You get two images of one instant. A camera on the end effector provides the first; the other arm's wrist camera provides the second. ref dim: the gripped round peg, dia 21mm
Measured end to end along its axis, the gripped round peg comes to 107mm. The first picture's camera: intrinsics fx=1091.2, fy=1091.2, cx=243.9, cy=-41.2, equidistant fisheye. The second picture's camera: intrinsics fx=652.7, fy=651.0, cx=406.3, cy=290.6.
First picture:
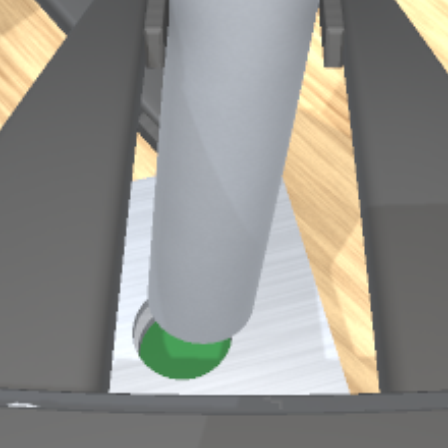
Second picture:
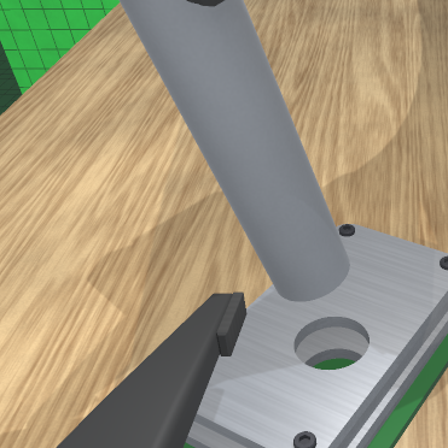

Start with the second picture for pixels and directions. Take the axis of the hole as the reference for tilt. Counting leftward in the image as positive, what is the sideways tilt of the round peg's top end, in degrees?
14°
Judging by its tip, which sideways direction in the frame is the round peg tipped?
Right
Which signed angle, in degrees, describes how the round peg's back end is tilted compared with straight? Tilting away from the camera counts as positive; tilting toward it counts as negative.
-3°
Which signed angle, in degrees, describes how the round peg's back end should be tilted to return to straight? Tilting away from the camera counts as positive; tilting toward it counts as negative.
+3°
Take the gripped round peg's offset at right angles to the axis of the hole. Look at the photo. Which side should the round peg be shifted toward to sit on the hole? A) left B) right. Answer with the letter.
B
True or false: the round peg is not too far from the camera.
False
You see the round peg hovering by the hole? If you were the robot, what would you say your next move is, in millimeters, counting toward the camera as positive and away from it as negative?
+3.7 mm
